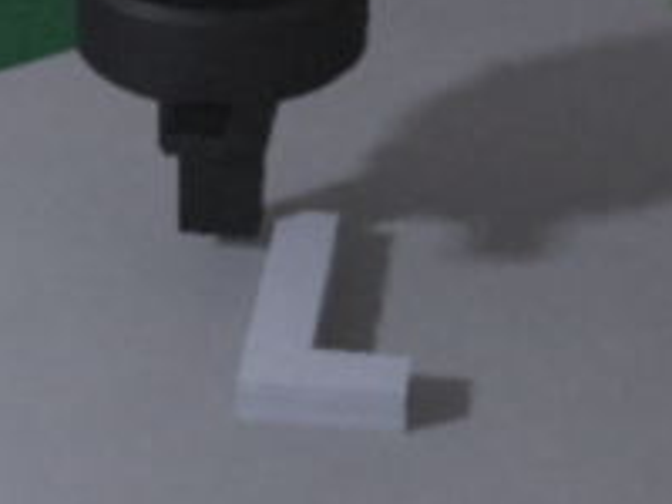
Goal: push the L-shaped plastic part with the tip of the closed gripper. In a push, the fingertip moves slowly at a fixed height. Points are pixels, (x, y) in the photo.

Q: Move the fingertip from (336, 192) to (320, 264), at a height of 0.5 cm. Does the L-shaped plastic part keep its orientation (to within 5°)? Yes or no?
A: Yes
